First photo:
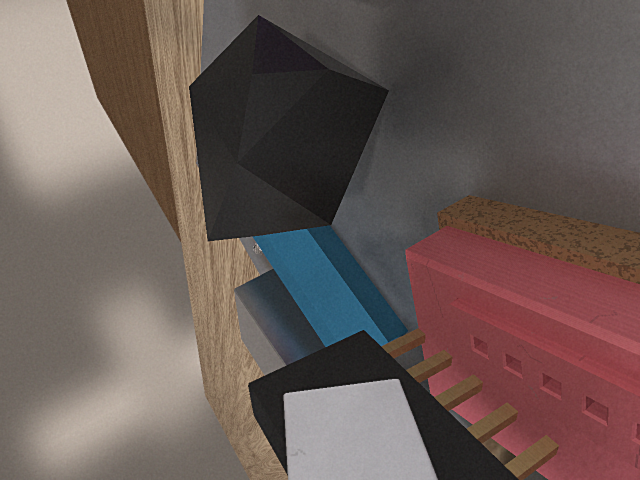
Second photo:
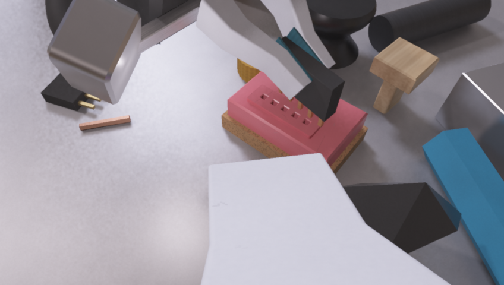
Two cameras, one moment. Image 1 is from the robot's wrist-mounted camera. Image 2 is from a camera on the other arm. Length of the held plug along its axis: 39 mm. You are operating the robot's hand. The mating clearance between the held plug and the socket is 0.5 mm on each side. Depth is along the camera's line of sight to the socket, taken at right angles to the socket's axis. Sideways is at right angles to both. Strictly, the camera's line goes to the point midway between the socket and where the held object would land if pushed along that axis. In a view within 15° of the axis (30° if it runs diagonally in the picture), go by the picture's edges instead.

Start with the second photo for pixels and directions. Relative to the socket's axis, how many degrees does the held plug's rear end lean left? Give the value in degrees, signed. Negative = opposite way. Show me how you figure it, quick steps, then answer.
Leading end at [300, 107]
30 mm back along its center line: [305, 73]
If it were straight, that would be at [307, 68]
The difference has a component of 1.2 px left
At about 1.94 px/mm, that's 1.2 / 1.94 = 0.6 mm
Its rear end leans asin(0.6 / 30) = 1° that way, so its leading end points right
=> 1

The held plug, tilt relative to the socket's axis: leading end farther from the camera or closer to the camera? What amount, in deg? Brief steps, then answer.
Leading end at [300, 107]
30 mm back along its center line: [305, 73]
If it were straight, that would be at [307, 68]
The difference has a component of 4.9 px closer to the camera
At about 1.3 px/mm, that's 4.9 / 1.3 = 3.8 mm
Its rear end leans asin(3.8 / 30) = 7° that way, so its leading end points farther from the camera
=> 7 degrees farther

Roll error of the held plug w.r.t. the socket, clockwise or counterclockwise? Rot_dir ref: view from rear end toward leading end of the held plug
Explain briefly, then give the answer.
Across its leading end, its midline runs from [279, 90] to [321, 126]
Matched to the socket, that would run from [276, 93] to [324, 123]
So it's rolled about 9° clockwise
=> Clockwise

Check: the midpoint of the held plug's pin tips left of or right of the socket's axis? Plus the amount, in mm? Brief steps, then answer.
Leading end at [300, 107], socket at [284, 108]
Gap along the axis ≈ 7.8 mm
Pushed straight in, it lands at [298, 116]
Its miss has a component of 14.6 px right
Scale that way ≈ 1.66 px/mm
Offset = 14.6 / 1.66 = 8.8 mm
=> 8.8 mm right

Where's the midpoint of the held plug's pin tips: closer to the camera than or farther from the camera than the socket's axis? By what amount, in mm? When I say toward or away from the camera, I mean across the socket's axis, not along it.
4.5 mm closer

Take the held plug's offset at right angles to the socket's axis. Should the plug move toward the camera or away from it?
away

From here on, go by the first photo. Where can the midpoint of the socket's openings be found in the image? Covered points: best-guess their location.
[550, 385]

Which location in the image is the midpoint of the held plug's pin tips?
[477, 382]

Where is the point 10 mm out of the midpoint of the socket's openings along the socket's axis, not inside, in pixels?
[514, 417]

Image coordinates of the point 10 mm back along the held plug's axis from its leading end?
[438, 405]

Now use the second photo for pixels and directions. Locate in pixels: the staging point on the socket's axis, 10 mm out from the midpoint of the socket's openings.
[286, 97]

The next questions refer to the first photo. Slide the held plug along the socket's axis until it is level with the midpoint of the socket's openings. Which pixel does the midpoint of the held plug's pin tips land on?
[503, 361]
